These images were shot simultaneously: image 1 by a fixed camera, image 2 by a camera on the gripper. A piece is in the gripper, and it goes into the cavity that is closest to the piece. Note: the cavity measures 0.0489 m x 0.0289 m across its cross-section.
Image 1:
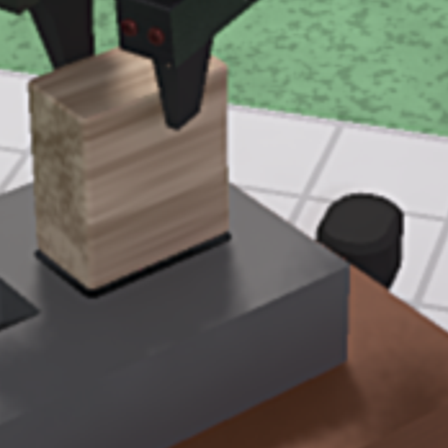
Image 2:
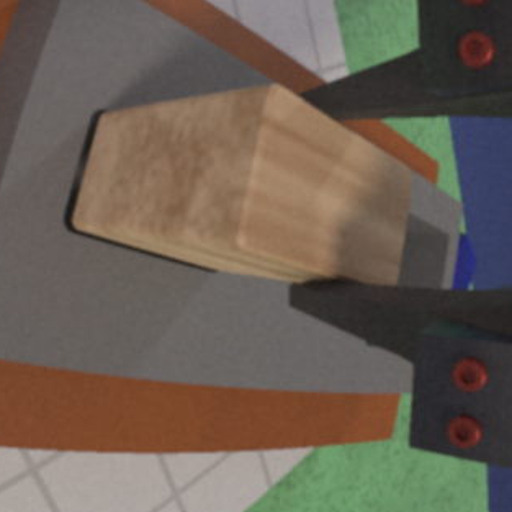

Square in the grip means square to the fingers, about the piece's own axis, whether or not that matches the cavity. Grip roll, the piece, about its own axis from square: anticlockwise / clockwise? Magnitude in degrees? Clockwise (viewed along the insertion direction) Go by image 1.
clockwise, 17°

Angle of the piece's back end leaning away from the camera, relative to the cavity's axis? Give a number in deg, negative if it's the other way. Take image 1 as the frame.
0

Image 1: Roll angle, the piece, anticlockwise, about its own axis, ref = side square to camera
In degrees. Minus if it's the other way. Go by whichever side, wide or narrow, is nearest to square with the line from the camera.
+35

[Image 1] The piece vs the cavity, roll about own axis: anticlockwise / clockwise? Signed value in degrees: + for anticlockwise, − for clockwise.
0
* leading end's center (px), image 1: x=133, y=239
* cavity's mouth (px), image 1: x=133, y=245
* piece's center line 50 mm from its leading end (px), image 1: x=128, y=79
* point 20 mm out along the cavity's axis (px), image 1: x=131, y=183
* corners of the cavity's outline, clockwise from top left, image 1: x=29, y=252, x=174, y=193, x=236, y=237, x=90, y=301
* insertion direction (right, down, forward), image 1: [0.01, 0.84, 0.54]
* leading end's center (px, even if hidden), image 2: x=166, y=197
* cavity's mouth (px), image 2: x=161, y=197
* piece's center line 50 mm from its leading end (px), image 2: x=334, y=202
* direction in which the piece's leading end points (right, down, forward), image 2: [-0.73, 0.02, 0.69]
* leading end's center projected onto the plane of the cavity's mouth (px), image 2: x=161, y=197
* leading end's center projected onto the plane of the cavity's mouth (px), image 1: x=133, y=245

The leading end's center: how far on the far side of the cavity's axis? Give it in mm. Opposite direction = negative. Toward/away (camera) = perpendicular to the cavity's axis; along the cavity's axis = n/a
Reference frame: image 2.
0
